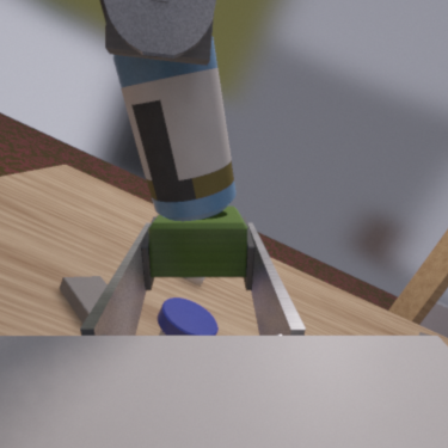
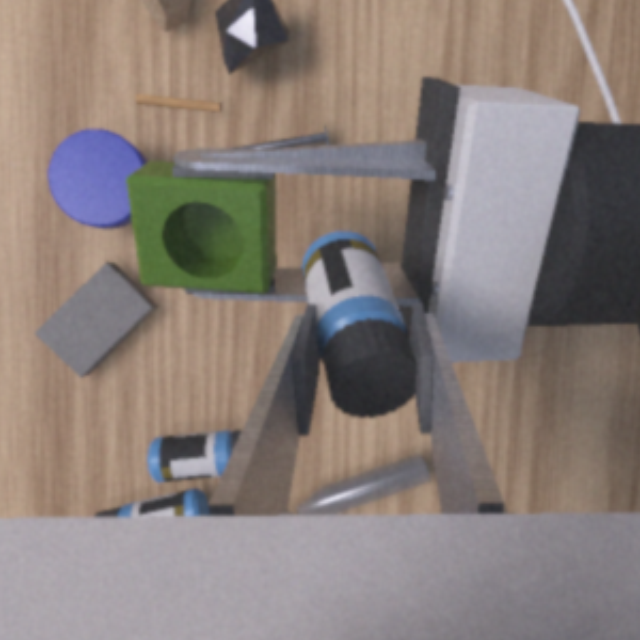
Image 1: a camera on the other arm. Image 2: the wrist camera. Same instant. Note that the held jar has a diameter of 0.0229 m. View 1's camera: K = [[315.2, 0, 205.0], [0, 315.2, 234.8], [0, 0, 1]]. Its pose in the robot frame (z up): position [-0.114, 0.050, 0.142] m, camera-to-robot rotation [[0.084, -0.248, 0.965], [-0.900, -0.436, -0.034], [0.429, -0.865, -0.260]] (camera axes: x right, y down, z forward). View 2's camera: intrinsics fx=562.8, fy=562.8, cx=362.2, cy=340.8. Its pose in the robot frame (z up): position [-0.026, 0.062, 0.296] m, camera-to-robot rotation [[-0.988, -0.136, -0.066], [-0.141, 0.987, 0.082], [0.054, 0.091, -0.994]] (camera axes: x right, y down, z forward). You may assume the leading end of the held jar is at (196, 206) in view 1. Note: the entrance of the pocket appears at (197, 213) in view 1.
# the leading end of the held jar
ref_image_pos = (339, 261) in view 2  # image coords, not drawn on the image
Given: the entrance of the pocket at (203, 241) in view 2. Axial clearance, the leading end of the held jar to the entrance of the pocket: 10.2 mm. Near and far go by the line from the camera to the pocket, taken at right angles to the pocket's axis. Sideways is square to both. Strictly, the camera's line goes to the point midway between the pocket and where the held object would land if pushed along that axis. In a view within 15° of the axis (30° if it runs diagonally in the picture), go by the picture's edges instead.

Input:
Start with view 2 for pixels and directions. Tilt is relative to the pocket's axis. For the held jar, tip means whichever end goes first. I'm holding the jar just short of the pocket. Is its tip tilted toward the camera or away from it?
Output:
Toward the camera.
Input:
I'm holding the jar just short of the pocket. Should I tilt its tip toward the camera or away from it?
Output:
Away from the camera.
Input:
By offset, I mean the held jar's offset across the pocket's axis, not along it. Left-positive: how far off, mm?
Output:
-40.2 mm
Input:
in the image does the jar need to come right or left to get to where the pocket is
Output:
left
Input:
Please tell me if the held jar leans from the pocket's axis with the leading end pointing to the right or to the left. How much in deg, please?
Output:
Left, 15°
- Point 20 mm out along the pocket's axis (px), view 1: (197, 165)
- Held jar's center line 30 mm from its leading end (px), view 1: (172, 90)
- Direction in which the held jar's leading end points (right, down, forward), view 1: [0.18, 0.88, 0.45]
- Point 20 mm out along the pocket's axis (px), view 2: (185, 266)
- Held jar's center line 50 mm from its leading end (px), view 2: (373, 378)
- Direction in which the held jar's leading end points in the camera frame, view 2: [-0.19, -0.66, 0.73]
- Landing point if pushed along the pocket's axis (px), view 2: (341, 248)
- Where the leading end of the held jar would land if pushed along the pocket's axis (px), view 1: (196, 241)
